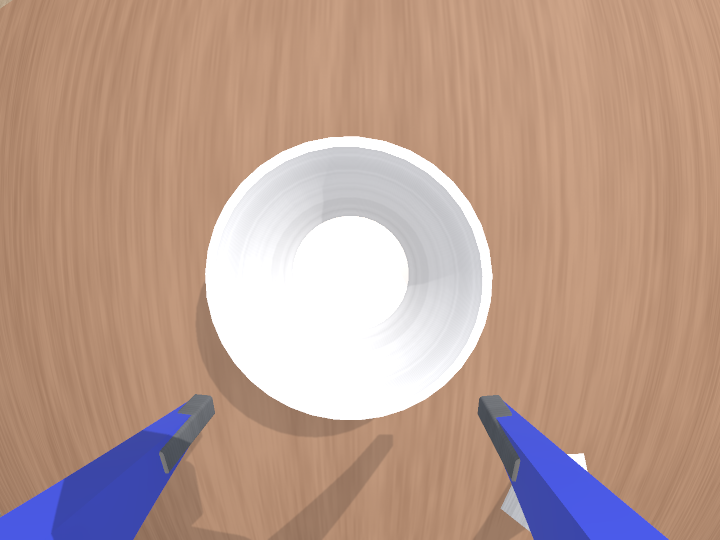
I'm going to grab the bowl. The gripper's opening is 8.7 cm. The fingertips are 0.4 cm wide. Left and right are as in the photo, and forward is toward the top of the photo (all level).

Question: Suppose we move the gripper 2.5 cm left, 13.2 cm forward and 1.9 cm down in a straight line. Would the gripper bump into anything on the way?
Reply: No.
